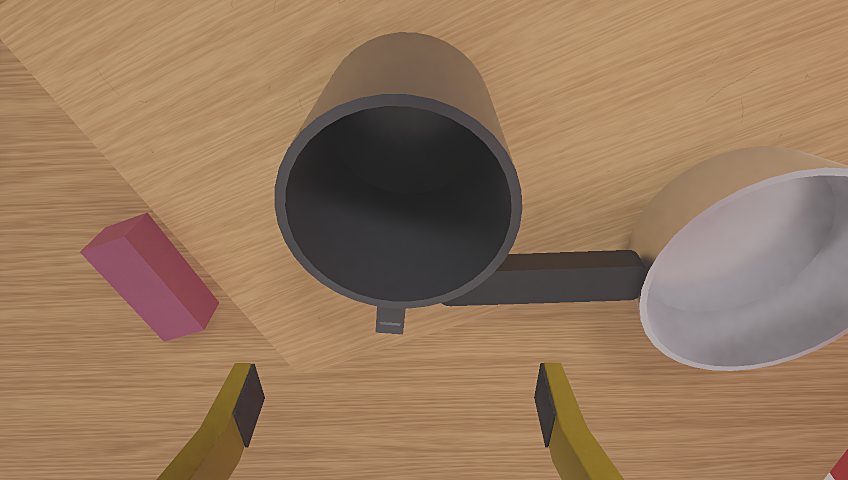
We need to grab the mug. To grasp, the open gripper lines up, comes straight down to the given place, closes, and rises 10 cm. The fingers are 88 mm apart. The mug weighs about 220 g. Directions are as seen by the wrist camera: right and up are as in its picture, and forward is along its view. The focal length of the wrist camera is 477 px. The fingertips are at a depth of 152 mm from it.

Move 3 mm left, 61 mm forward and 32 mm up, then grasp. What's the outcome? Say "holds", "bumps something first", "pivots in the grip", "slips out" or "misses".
holds

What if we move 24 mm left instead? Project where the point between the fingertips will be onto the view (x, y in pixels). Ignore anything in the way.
[322, 380]

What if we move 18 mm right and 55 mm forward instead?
[447, 343]
